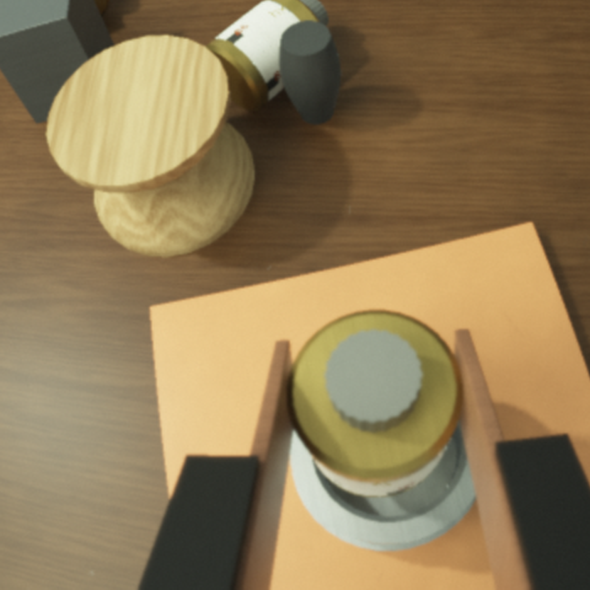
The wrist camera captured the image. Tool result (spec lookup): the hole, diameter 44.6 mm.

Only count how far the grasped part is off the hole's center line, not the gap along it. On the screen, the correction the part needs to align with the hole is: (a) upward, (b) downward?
(b) downward

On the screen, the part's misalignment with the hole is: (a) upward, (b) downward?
(a) upward

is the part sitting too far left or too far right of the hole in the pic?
too far left

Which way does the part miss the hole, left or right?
left
